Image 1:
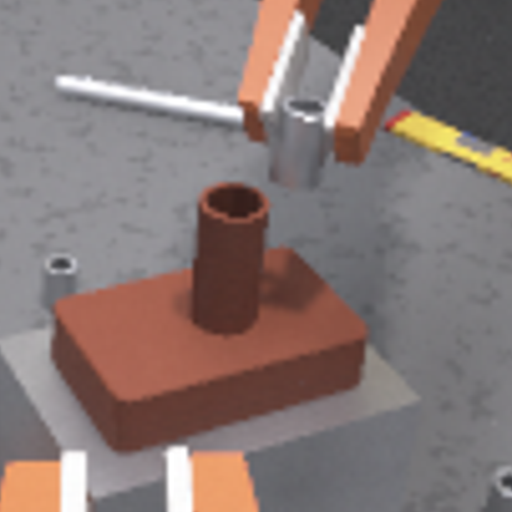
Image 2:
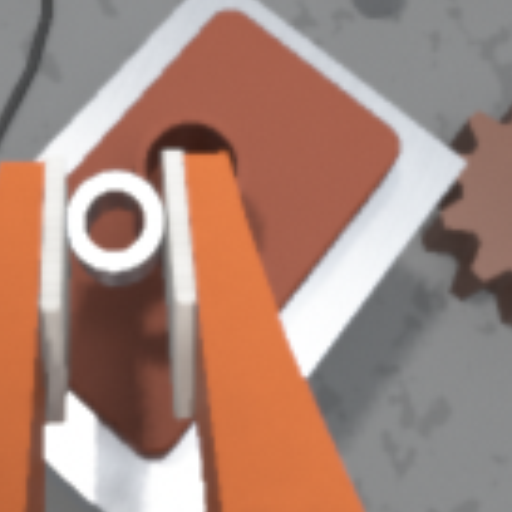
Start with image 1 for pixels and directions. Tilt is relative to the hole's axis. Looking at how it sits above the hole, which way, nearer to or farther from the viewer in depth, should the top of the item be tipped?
Toward the viewer
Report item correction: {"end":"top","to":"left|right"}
{"end":"top","to":"left"}
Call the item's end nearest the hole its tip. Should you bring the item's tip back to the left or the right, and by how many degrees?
The right, 3°
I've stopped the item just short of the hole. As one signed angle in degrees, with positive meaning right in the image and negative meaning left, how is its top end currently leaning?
3°
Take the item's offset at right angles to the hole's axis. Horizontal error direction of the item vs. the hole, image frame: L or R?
R
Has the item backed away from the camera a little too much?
Yes
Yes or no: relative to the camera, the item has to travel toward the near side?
Yes
